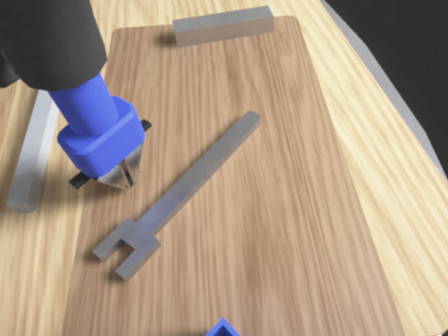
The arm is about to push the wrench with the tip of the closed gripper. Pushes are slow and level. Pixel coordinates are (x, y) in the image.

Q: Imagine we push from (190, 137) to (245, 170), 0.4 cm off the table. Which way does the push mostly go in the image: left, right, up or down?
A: right

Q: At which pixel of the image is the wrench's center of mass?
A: (186, 187)

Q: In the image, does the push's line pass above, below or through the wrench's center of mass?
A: Above it

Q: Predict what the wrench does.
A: It slides, and turns clockwise by about 25° (seen from above).
